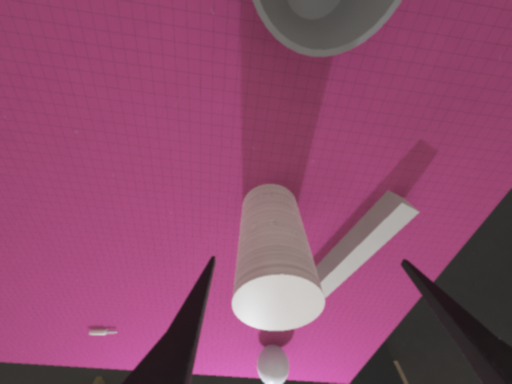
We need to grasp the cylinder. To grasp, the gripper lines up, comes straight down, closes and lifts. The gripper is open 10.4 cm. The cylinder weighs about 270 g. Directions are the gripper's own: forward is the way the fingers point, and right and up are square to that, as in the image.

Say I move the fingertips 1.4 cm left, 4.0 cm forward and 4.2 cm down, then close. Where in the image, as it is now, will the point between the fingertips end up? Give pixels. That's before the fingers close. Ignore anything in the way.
[273, 257]

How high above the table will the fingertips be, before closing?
6.8 cm

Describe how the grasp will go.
It's held firmly, and lifts cleanly.

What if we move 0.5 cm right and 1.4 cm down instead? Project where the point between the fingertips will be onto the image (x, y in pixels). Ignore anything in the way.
[313, 276]

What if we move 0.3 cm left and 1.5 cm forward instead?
[299, 241]

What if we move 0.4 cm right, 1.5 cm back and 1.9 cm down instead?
[317, 307]

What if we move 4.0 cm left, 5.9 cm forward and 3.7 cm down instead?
[243, 236]

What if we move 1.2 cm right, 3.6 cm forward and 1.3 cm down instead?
[312, 234]

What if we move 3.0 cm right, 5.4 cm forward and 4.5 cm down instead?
[323, 249]

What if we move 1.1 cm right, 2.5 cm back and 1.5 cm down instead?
[337, 320]

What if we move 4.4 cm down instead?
[299, 307]
